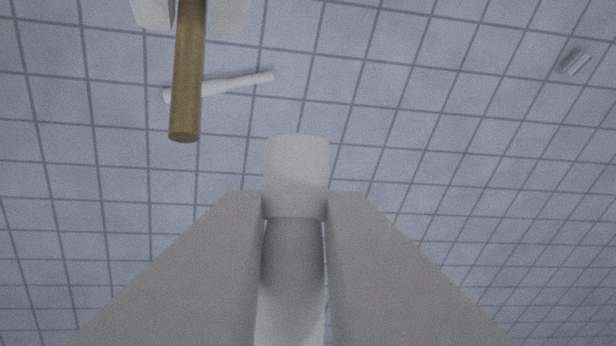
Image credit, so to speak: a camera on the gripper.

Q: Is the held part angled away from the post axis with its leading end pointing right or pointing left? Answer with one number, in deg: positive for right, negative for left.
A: +2.4
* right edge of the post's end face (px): [198, 138]
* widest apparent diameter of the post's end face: 31 px
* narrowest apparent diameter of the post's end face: 11 px
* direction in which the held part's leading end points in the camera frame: [0.04, -0.98, 0.20]
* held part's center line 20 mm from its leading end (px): [293, 241]

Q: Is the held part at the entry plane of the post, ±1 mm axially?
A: yes
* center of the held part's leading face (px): [297, 141]

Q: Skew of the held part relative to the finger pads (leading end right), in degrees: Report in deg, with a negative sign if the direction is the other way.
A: +1.8

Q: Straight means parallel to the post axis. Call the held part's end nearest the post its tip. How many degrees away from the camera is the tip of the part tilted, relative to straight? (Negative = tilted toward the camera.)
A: -7.5°
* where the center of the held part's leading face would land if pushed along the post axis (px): [297, 137]
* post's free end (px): [183, 137]
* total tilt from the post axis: 7.9°
